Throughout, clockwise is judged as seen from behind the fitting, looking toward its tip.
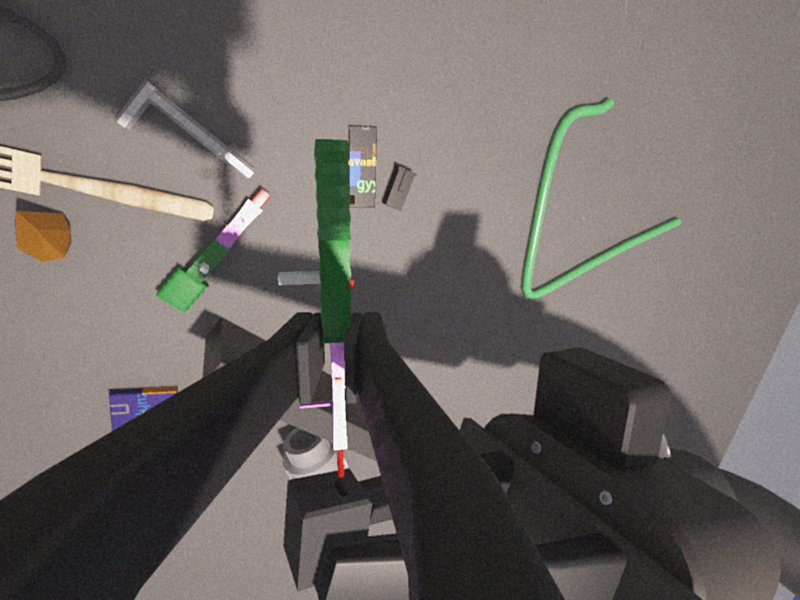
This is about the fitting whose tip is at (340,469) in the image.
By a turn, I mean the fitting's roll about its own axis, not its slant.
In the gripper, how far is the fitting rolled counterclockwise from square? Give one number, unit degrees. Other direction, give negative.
10

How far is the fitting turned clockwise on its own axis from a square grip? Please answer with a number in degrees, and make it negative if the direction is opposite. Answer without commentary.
-10
